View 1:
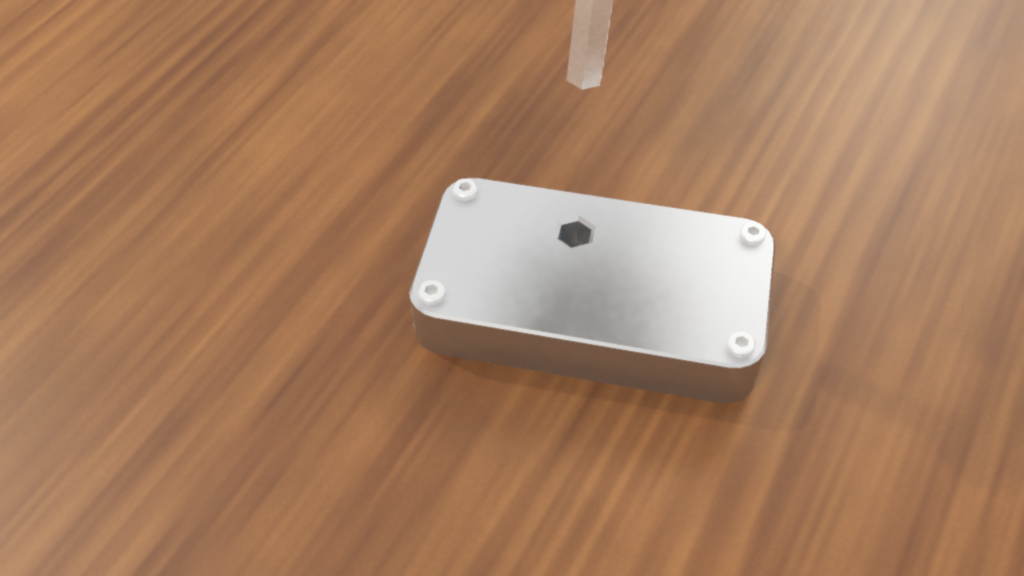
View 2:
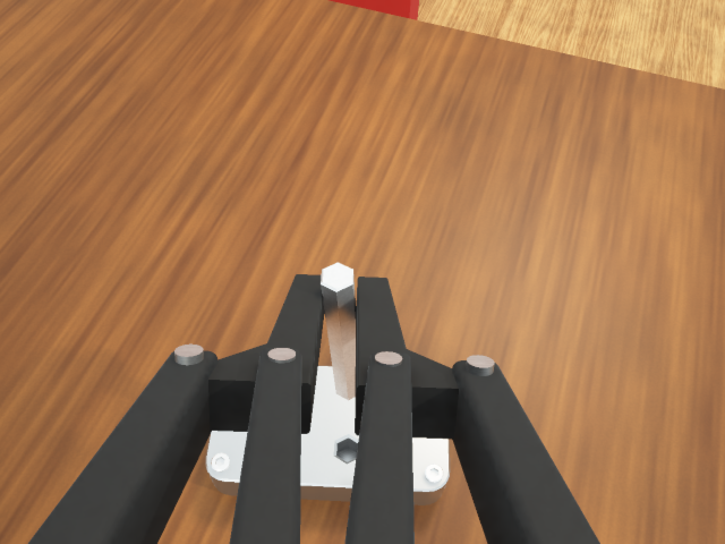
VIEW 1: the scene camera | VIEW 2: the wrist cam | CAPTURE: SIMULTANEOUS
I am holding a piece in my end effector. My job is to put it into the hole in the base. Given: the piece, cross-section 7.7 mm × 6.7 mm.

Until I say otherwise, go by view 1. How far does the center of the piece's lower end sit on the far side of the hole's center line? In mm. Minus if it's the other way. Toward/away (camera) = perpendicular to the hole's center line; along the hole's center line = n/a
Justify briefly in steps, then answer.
View 1: leading end at (584, 78), hole at (575, 231)
View 2: leading end at (348, 388), hole at (347, 448)
Let g be the gap along the axis, d the offset away from view 1's camera, and s the offset to the right in view 1
s ≈ 0.1 mm
In view 1 it looks 30.7 mm out along the axis: 0.65 g + 0.76 d = 30.7
In view 2 it looks 15.9 mm out along the axis: 0.36 g - 0.93 d - 0.09 s = 15.9
Solving: g = 46.3 mm, d = 0.8 mm
Answer: 0.8
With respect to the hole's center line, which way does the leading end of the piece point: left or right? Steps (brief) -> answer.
Leading end at (584, 78)
10 mm back along its center line: (589, 39)
If it were straight, that would be at (586, 38)
The difference has a component of 2.9 px right
At about 5.19 px/mm, that's 2.9 / 5.19 = 0.6 mm
Its rear end leans asin(0.6 / 10) = 3° that way, so its leading end points left
Answer: left
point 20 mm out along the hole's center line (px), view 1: (578, 171)
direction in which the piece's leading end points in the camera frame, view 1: [-0.04, 0.60, 0.80]
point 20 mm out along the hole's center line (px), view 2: (348, 424)
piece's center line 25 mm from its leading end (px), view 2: (343, 341)
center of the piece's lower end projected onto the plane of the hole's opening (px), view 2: (347, 450)
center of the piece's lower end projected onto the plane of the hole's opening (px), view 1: (575, 229)
